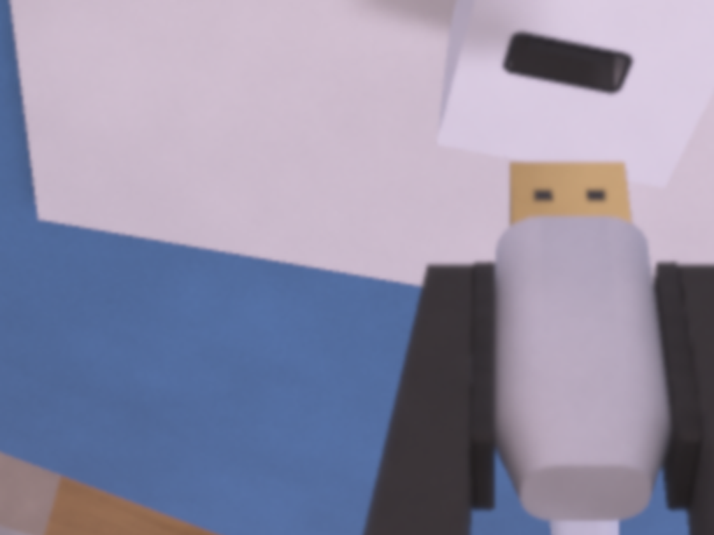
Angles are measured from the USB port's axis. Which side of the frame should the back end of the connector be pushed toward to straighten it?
Left

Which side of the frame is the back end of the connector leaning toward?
Right

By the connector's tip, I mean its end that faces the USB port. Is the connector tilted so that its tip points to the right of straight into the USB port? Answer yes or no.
no

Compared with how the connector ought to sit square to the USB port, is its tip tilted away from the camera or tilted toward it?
Away from the camera

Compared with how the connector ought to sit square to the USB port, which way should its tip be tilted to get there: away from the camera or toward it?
Toward it

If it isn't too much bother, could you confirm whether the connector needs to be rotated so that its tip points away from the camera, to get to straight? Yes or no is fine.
No

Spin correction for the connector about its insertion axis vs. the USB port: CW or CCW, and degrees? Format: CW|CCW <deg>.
CW 13

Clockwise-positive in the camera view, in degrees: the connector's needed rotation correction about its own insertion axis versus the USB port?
13°

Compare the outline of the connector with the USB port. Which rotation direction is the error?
Counterclockwise
